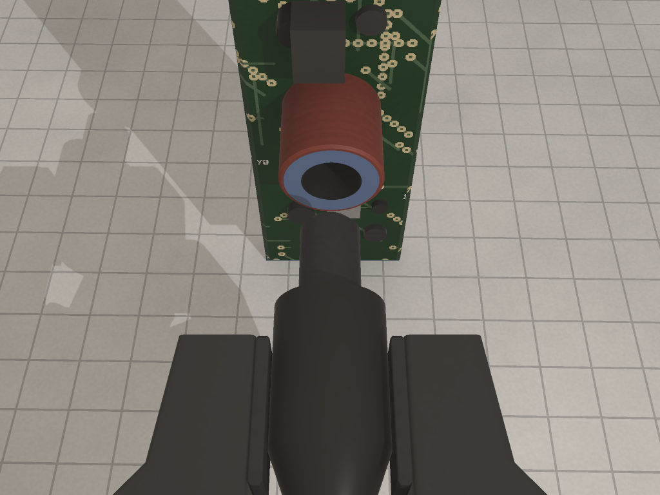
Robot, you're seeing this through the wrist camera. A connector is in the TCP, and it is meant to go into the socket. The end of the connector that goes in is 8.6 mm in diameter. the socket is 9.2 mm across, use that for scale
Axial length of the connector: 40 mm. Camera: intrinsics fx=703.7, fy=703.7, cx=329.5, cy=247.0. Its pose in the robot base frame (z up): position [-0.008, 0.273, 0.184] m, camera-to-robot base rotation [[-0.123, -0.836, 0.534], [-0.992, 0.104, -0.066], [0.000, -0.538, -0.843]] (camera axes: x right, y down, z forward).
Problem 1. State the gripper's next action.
It's lined up and straight, so slide it straight in.
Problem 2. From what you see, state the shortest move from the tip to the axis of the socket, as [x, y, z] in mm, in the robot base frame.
[0.0, -0.2, -0.1]
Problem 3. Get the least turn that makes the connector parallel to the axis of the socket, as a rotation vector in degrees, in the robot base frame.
[0, 0, 0]
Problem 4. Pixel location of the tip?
(329,223)
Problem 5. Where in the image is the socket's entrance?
(331,181)
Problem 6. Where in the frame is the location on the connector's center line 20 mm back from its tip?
(329,350)
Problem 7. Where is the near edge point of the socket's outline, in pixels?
(331,162)
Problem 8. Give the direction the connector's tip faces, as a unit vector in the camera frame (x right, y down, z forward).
[0.00, -0.84, 0.54]
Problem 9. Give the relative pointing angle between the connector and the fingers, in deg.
0.0
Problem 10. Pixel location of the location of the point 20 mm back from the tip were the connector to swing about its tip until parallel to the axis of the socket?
(329,350)
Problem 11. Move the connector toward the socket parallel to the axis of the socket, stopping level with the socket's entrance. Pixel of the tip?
(330,181)
